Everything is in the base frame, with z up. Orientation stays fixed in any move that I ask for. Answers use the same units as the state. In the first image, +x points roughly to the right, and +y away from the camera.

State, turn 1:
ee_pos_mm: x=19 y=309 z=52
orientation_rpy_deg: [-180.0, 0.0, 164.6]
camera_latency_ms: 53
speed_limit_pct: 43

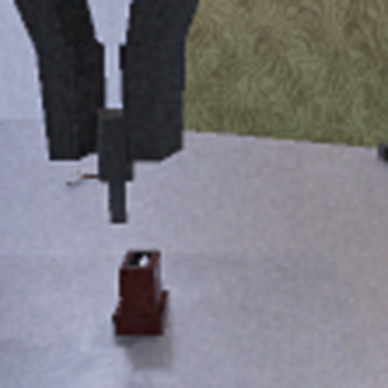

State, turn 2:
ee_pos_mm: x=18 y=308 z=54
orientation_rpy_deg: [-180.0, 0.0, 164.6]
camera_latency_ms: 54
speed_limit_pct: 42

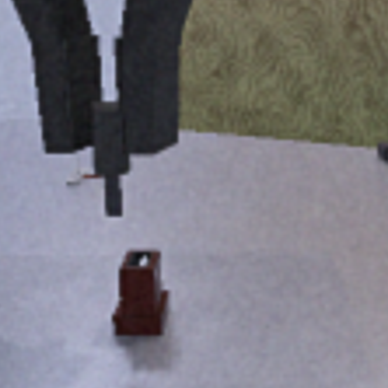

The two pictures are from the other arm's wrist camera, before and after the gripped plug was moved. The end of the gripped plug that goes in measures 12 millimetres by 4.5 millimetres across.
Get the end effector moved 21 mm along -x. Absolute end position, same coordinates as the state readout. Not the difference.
x=-3 y=308 z=54
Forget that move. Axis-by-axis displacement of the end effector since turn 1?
x=-1 y=-1 z=2
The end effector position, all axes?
x=18 y=308 z=54
